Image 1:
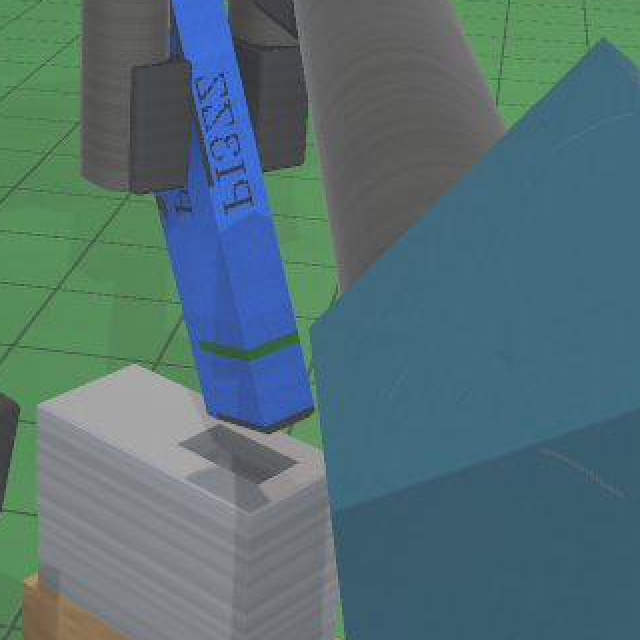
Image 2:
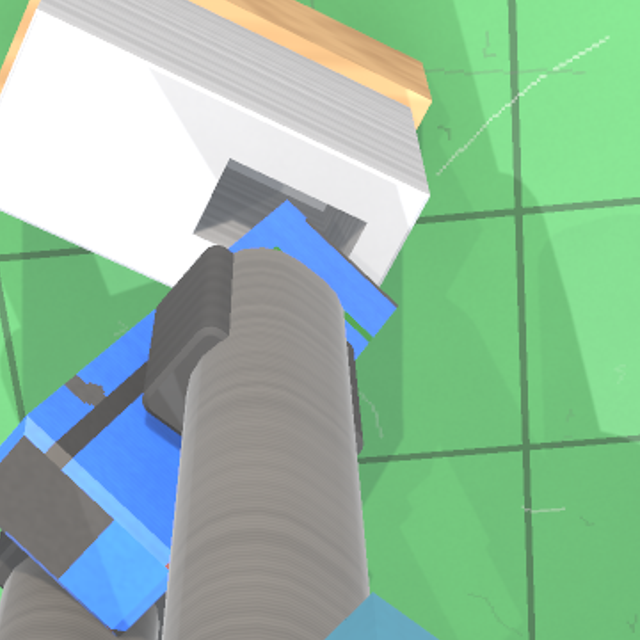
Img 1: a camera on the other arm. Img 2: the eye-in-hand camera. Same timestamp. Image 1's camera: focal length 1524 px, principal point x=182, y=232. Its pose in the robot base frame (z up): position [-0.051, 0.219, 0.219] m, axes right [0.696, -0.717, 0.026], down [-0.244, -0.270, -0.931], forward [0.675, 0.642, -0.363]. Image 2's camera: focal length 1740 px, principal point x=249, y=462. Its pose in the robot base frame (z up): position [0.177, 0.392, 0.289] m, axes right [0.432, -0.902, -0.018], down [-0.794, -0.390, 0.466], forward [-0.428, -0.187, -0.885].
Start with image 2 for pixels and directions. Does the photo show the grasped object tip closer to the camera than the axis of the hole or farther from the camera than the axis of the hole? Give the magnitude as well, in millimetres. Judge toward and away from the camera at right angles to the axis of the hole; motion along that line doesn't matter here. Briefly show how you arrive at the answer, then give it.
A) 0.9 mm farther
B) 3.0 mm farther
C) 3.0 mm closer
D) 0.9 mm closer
Image 2: tip at x=318, y=279, hole at x=279, y=228
Image 1: tip at x=261, y=418, hole at x=237, y=453
Let g be the gap along the axis, d the offset away from image 2's camera, and s the offset to the right in image 2
s ≈ 4.3 mm
In image 2 it looks 5.7 mm out along the axis: 0.34 g + 0.94 d - 0.03 s = 5.7
In image 1 it looks 5.6 mm out along the axis: 0.87 g - 0.48 d - 0.12 s = 5.6
Solving: g = 8.7 mm, d = 3.0 mm
=> B
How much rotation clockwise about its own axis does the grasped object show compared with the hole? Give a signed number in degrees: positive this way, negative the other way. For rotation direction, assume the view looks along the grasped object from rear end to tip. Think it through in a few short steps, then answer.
Across its tip, its midline runs from x=269, y=232 to x=367, y=325
Matched to the hole, that would run from x=260, y=245 to x=376, y=313
So it's rolled about 14° clockwise
=> 14
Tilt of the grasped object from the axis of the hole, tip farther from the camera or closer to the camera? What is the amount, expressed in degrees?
farther, 5 deg
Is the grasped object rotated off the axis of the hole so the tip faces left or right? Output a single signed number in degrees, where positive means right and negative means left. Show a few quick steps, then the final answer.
Tip at x=318, y=279
50 mm back along its center line: x=161, y=439
If it were straight, that would be at x=327, y=492
The difference has a component of 165.0 px left
At about 11.4 px/mm, that's 165.0 / 11.4 = 14.5 mm
Its rear end leans asin(14.5 / 50) = 17° that way, so its tip points right
=> 17
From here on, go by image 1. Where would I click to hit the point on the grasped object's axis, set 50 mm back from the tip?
x=189, y=110
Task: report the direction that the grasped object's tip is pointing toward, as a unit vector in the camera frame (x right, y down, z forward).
[0.23, 0.95, 0.19]
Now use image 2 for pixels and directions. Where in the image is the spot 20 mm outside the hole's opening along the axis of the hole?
x=279, y=293
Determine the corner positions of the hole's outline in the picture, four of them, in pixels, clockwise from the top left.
x=229, y=158, x=367, y=222, x=327, y=295, x=192, y=233
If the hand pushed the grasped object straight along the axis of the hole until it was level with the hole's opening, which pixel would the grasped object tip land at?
x=317, y=251
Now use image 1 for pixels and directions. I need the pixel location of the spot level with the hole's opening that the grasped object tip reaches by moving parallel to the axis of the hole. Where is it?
x=259, y=466
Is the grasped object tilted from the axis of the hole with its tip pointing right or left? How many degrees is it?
right, 15 deg
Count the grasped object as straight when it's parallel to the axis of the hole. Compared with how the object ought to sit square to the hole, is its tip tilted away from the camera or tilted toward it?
Toward it
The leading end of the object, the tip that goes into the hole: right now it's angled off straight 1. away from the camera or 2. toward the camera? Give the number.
2
